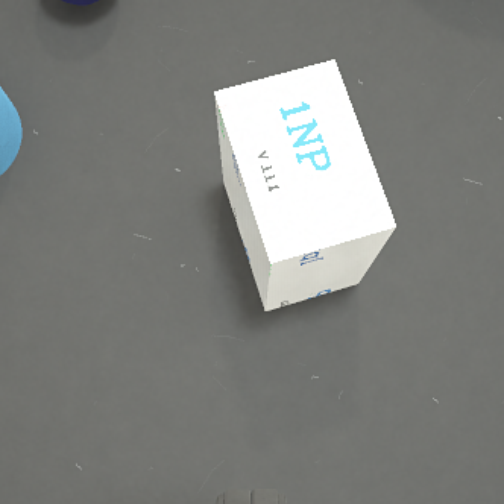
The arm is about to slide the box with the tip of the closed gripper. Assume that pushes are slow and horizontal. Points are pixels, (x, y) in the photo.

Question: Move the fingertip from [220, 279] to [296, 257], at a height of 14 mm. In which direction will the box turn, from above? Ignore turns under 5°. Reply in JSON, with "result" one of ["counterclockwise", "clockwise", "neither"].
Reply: {"result": "counterclockwise"}
